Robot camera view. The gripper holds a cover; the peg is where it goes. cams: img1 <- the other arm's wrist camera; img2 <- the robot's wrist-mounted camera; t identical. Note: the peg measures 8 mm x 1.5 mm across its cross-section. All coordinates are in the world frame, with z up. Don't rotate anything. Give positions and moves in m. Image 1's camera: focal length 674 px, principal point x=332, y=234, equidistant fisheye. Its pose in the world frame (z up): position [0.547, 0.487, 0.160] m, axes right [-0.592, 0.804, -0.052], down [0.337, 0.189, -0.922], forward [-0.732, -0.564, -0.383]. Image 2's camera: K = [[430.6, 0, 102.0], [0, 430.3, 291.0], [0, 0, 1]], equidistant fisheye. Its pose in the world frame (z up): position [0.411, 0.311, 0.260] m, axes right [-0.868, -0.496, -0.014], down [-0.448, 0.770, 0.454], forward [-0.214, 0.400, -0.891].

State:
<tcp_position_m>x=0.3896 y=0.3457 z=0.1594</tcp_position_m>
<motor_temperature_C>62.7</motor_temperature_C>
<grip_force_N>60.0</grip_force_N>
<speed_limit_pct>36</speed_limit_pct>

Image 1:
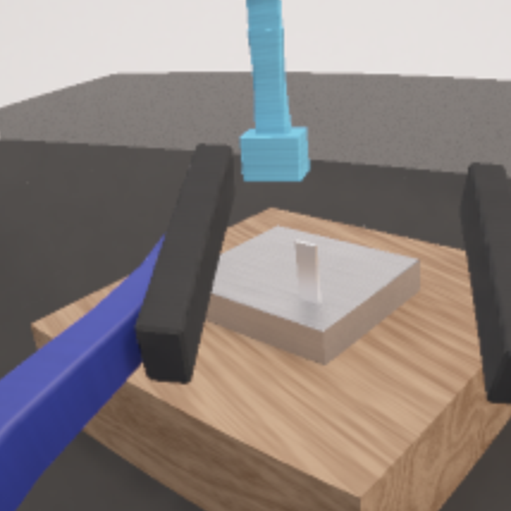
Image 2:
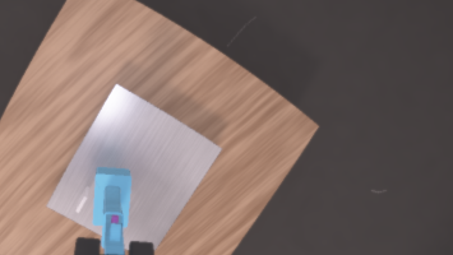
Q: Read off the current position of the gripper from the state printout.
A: x=0.3896 y=0.3457 z=0.1594
